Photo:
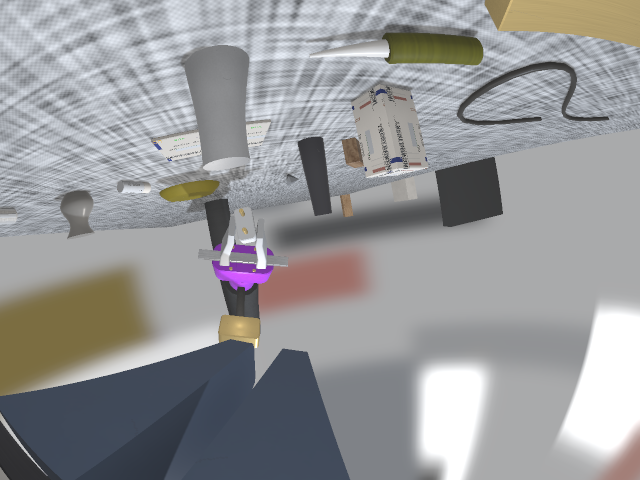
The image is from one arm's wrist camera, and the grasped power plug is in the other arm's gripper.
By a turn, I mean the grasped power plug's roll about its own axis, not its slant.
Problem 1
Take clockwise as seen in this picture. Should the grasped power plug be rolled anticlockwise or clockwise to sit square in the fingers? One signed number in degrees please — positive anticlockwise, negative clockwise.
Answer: -16

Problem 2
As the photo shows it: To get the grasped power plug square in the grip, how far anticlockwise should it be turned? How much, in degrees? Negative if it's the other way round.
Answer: -16
